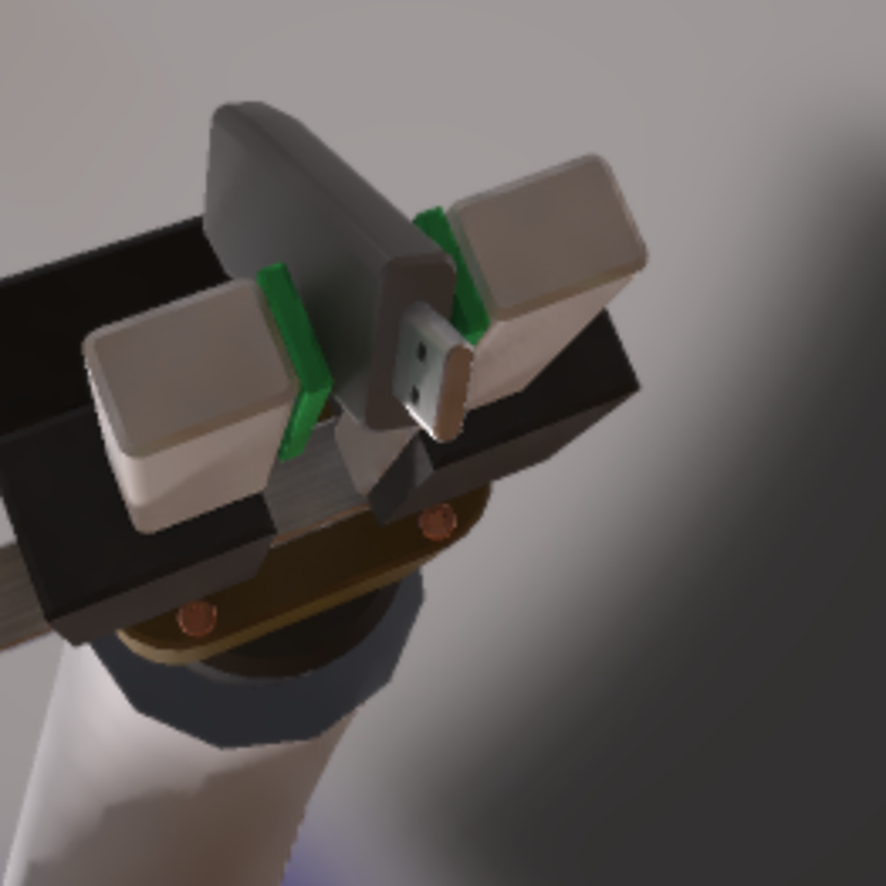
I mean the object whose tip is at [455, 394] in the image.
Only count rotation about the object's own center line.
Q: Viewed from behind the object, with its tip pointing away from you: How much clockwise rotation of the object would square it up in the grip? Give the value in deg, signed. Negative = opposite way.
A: 19

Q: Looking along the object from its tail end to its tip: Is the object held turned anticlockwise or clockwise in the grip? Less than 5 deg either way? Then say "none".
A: Anticlockwise
